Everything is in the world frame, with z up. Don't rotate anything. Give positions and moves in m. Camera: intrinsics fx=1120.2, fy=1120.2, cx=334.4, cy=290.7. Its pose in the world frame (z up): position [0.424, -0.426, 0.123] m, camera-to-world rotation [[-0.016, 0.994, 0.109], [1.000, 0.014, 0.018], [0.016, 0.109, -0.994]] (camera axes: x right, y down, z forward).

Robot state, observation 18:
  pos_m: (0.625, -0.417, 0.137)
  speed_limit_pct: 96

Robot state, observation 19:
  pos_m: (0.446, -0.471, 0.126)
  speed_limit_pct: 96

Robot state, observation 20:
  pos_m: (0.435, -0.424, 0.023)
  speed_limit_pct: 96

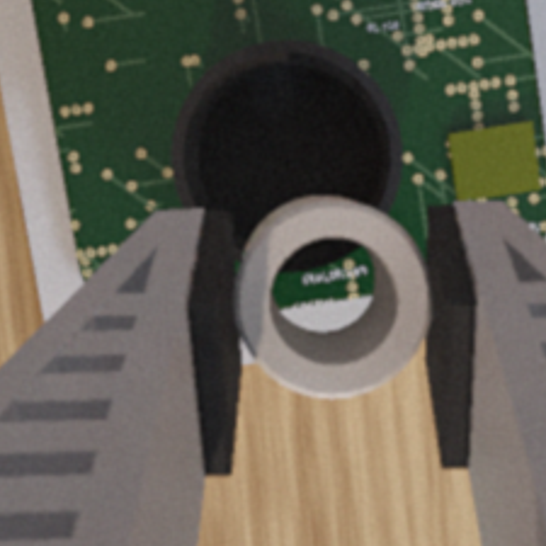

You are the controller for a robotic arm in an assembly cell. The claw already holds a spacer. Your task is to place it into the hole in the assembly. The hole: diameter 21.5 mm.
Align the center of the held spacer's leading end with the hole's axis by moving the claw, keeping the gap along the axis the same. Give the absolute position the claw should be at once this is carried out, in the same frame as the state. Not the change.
(0.423, -0.428, 0.023)
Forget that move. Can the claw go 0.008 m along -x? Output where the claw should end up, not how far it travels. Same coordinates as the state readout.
(0.427, -0.424, 0.023)
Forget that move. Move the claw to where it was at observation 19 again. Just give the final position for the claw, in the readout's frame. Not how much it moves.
(0.446, -0.471, 0.126)
